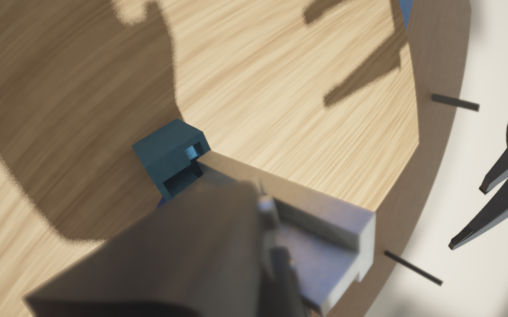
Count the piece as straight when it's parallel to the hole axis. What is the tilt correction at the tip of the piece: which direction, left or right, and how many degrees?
Right, 7°

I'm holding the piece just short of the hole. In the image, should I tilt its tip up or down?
Up

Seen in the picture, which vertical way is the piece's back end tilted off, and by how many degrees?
Up, 2°
